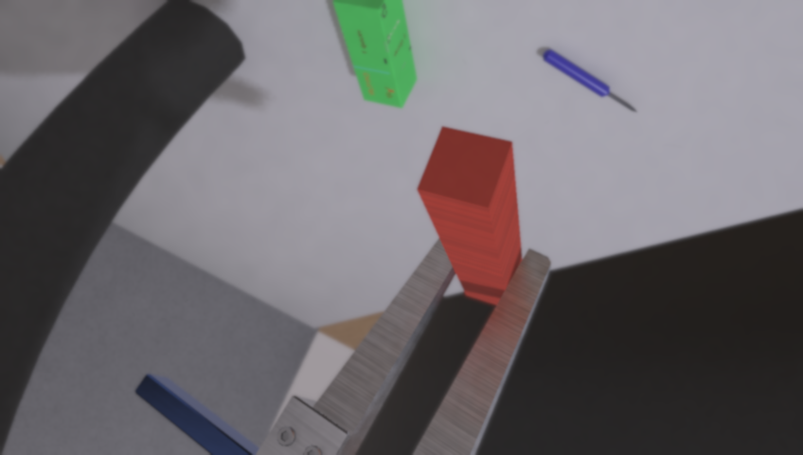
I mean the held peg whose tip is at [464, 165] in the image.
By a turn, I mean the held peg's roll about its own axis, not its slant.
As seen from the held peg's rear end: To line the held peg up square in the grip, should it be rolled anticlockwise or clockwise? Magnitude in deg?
Anticlockwise, 9.9 deg

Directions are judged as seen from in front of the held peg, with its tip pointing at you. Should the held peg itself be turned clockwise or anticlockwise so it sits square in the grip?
Clockwise

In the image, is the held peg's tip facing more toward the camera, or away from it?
Toward
